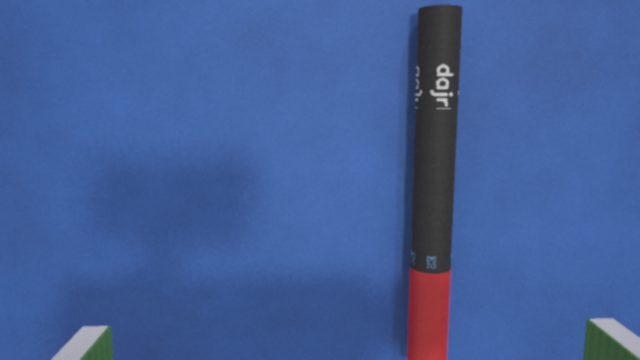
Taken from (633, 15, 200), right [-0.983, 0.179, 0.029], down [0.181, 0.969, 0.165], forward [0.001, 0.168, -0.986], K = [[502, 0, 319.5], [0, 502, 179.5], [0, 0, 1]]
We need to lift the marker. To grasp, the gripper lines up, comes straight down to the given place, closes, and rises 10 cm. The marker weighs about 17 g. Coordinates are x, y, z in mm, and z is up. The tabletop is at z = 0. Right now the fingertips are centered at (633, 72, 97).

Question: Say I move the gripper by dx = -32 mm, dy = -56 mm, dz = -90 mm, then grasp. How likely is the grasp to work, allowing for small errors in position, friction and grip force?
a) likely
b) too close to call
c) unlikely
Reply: a
